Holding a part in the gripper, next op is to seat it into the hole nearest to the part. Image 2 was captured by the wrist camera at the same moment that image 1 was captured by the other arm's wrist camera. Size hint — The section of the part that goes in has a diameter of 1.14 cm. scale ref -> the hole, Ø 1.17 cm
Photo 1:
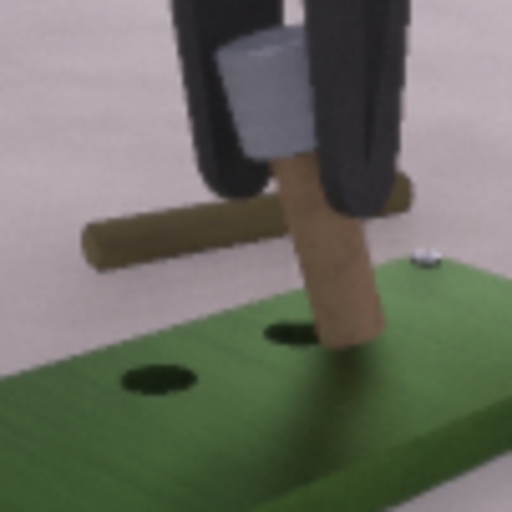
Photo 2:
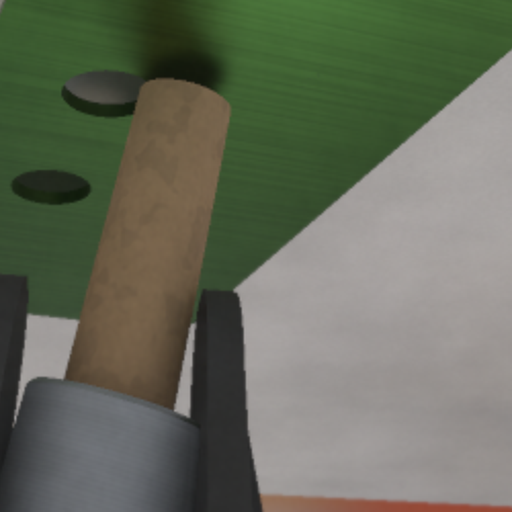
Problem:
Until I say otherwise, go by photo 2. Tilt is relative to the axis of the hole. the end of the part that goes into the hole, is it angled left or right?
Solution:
right
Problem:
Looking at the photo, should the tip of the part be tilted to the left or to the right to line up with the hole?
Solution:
To the left.
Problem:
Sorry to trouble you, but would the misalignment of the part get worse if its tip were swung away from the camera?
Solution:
No
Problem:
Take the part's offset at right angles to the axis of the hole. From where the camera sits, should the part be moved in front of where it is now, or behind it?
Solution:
behind
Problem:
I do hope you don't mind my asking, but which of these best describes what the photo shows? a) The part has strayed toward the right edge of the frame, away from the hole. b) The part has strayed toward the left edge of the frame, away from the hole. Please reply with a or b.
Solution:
a
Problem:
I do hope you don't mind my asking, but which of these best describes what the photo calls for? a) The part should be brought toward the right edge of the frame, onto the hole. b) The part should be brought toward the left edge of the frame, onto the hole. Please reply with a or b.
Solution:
b
